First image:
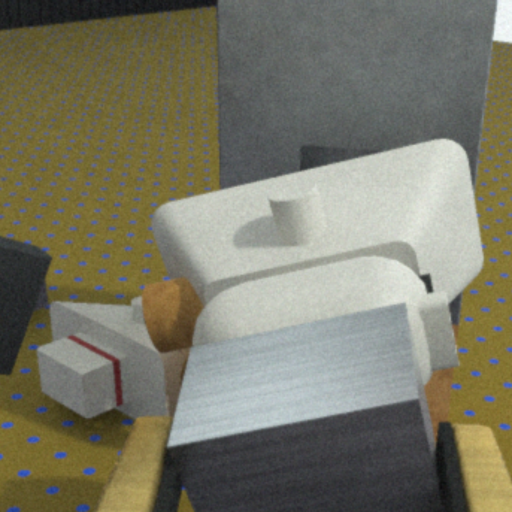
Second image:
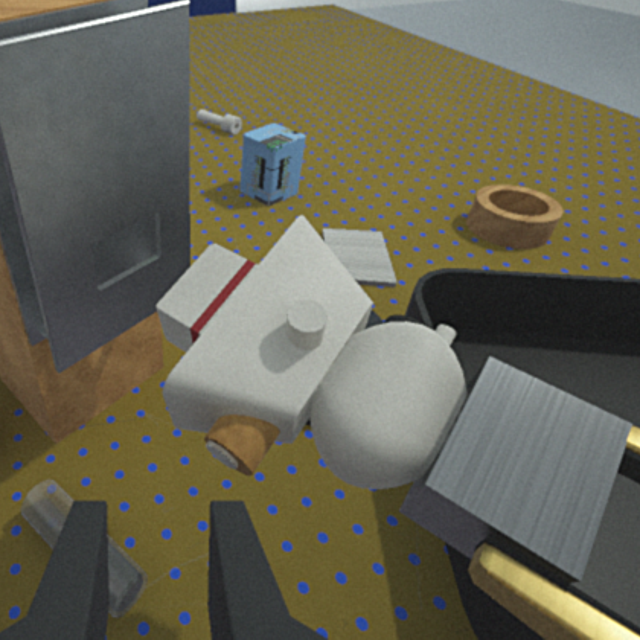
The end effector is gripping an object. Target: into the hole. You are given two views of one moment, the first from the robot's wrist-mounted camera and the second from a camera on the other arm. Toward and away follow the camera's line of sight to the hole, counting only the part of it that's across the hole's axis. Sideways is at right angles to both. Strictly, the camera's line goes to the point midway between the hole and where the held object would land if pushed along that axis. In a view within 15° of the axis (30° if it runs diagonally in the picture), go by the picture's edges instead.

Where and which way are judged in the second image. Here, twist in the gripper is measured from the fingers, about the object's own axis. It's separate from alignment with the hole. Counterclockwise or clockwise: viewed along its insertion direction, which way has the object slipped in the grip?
It has slipped counterclockwise in the grip.

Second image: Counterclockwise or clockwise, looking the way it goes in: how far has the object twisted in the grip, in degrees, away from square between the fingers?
counterclockwise, 15 degrees

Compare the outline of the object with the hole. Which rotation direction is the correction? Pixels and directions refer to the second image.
Clockwise

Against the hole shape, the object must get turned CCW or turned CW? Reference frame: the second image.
CW

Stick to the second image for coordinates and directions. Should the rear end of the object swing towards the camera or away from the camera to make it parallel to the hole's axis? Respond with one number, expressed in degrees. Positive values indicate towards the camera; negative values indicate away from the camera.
9

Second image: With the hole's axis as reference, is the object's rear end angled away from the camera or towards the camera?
away

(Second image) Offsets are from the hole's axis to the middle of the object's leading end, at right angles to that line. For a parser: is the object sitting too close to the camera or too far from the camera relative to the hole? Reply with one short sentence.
It is too close to the camera.

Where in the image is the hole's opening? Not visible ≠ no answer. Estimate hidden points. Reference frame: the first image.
(354, 187)

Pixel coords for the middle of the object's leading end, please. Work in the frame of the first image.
(319, 208)

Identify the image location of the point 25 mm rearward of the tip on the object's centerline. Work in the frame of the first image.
(318, 269)

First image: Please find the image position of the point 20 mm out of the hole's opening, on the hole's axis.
(343, 217)

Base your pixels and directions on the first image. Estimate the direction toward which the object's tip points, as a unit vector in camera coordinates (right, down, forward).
[0.02, -0.57, 0.82]

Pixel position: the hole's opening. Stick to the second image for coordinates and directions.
(129, 251)

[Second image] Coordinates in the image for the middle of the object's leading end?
(187, 290)

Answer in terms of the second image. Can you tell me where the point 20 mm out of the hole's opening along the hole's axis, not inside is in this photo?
(177, 282)

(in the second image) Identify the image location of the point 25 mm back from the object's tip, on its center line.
(277, 341)

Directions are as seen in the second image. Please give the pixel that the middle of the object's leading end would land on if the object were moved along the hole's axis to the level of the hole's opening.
(118, 245)

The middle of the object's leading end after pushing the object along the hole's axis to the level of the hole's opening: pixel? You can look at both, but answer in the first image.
(338, 168)

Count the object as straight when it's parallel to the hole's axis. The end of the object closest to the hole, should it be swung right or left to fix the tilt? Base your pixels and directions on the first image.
It should be swung right.

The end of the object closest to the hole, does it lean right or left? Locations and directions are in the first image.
It leans left.

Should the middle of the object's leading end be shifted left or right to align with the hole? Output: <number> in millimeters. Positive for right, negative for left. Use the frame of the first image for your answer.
4.6

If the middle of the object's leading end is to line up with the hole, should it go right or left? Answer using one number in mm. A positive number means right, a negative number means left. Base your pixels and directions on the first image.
4.6
